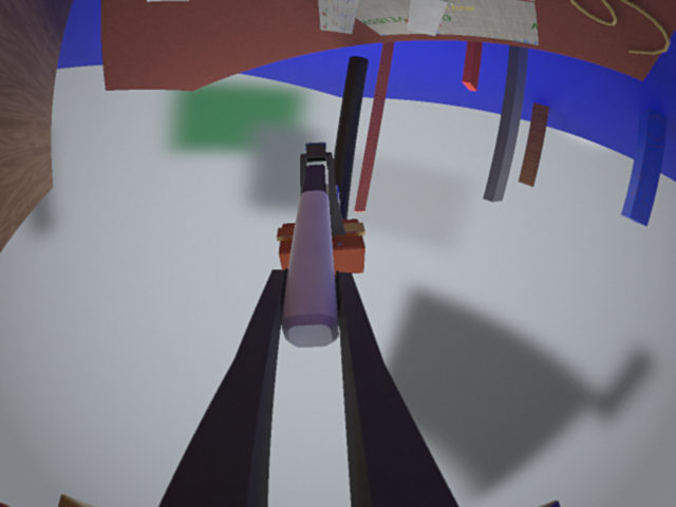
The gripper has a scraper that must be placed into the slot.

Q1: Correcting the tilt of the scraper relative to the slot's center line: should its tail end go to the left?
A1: No

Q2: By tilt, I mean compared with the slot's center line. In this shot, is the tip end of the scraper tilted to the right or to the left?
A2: It's tilted to the right.

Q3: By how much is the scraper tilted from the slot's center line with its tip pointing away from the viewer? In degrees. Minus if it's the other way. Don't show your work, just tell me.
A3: 1.4

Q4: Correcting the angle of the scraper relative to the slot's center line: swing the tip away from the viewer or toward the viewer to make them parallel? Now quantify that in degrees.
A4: 1.4° toward

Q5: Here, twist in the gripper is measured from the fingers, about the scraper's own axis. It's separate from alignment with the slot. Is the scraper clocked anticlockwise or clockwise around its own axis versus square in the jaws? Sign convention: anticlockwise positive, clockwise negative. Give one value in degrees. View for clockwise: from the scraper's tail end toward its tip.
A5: 7.5

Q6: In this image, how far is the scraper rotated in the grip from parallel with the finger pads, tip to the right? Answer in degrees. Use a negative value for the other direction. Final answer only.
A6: -0.4
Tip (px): [316, 164]
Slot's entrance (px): [316, 159]
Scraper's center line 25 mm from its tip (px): [315, 174]
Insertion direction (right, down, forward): [-0.09, -0.59, 0.81]
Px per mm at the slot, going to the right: 1.2

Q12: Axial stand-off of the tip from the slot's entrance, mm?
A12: Hard to tell at this size: roughly 1 to 25 mm. A closer look would help.
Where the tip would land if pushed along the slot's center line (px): [315, 159]
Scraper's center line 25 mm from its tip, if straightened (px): [316, 175]
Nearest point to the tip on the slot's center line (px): [316, 164]
